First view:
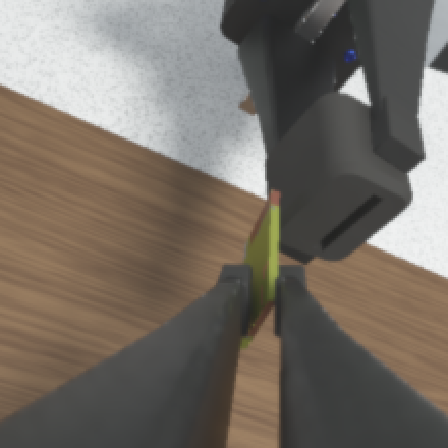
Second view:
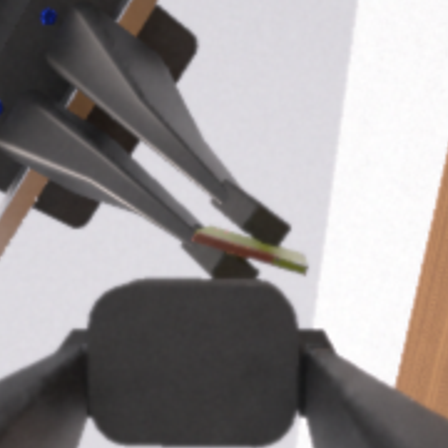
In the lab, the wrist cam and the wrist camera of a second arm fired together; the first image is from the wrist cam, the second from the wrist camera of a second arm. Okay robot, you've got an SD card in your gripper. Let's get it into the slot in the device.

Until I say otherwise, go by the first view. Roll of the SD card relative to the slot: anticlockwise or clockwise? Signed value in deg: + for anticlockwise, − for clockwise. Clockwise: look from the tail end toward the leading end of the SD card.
16
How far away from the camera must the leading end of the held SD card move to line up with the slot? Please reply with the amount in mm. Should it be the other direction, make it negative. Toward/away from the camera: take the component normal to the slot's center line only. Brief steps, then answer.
Leading end at (261, 220), slot at (346, 224)
Gap along the axis ≈ 0.6 mm
Pushed straight in, it lands at (260, 218)
Its miss has a component of 15.8 px nearer to the camera
Scale that way ≈ 2.44 px/mm
Offset = 15.8 / 2.44 = 6.5 mm
Answer: 6.5
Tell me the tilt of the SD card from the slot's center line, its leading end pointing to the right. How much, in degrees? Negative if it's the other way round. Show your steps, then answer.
Leading end at (261, 220)
30 mm back along its center line: (256, 319)
If it were straight, that would be at (267, 318)
The difference has a component of 10.4 px to the left
At about 4.24 px/mm, that's 10.4 / 4.24 = 2.5 mm
Its tail end leans asin(2.5 / 30) = 5° that way, so its leading end points to the right
Answer: 5
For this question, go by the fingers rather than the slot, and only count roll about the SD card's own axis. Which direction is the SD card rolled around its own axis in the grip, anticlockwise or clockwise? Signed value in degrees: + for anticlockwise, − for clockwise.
-18
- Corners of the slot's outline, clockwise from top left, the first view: (312, 247), (373, 194), (383, 199), (321, 251)
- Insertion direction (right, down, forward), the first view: [-0.06, -0.85, 0.53]
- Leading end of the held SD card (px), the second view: (250, 253)
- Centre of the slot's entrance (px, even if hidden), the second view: (201, 356)
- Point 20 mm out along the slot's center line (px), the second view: (206, 343)
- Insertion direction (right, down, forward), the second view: [-0.03, 0.14, -0.99]
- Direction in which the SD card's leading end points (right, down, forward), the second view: [-0.09, 0.21, -0.97]
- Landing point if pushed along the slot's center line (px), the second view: (250, 254)
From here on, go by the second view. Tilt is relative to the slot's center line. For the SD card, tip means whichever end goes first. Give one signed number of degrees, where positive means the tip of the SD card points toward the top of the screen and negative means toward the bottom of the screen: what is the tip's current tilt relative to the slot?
-4
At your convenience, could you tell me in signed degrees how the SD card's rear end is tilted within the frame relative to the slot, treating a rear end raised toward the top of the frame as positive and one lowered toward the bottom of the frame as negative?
+4°
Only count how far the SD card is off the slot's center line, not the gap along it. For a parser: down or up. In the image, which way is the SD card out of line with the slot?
up
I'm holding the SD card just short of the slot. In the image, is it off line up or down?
up
